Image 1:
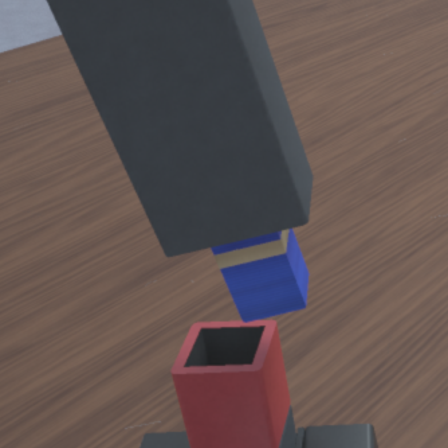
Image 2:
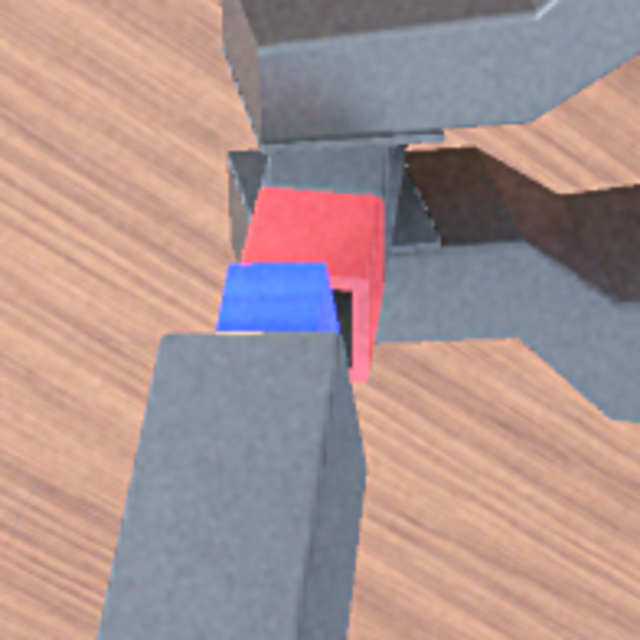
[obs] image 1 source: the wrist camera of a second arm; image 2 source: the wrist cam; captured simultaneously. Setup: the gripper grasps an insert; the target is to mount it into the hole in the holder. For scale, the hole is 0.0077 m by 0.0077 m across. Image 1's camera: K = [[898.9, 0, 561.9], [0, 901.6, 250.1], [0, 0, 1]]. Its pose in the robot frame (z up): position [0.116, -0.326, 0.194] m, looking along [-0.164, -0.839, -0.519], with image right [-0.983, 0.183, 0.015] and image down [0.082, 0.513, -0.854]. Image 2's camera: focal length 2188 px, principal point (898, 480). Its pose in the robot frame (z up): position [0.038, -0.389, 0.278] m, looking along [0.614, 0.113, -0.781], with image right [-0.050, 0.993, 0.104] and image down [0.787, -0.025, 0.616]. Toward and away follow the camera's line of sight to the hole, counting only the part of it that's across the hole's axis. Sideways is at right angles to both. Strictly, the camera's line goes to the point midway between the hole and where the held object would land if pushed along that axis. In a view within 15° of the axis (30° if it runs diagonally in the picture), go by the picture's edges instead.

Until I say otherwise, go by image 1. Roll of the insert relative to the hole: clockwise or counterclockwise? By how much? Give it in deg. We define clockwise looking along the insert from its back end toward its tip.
counterclockwise, 6 deg

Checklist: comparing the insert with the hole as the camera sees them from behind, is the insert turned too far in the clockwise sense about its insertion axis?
No

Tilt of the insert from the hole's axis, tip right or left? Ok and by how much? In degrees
right, 10 deg

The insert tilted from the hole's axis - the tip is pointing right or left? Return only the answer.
right
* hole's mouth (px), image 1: (225, 345)
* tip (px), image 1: (277, 299)
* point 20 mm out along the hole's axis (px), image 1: (193, 194)
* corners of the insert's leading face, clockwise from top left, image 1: (250, 290), (309, 275), (307, 308), (243, 324)
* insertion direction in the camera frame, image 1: [-0.02, 0.86, 0.51]
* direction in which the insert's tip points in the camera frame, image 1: [0.16, 0.84, 0.52]
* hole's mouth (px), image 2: (304, 327)
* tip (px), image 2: (285, 296)
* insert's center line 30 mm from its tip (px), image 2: (235, 605)
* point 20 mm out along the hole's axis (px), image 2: (271, 481)
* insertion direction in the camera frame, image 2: [-0.09, -0.61, 0.78]
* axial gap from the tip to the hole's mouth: 5.9 mm
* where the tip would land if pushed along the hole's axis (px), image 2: (295, 254)
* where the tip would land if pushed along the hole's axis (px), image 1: (285, 340)

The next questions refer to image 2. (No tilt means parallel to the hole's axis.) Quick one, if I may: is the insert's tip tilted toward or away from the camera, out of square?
Toward
